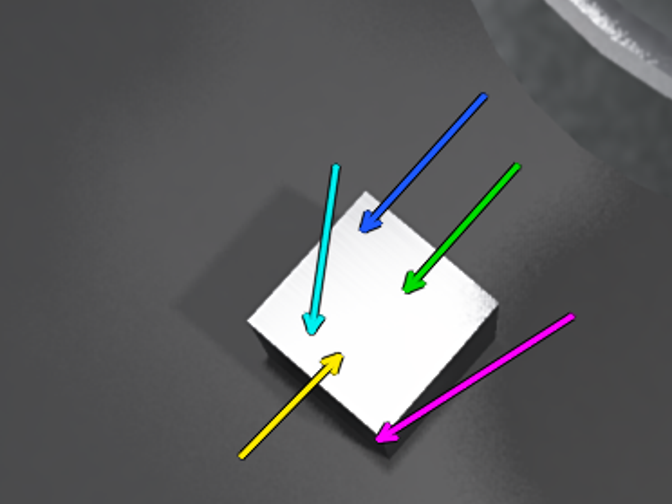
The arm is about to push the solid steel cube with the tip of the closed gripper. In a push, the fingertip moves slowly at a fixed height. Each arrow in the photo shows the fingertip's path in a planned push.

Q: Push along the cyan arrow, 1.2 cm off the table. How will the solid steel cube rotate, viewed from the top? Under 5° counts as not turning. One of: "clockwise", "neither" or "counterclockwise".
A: counterclockwise
